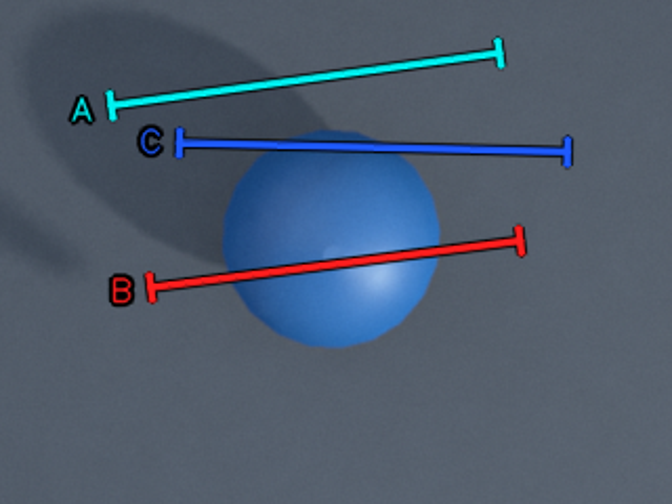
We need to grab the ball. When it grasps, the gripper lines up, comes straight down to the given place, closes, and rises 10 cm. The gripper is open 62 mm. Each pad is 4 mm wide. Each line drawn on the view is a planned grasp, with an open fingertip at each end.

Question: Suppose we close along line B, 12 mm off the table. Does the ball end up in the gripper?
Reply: Yes
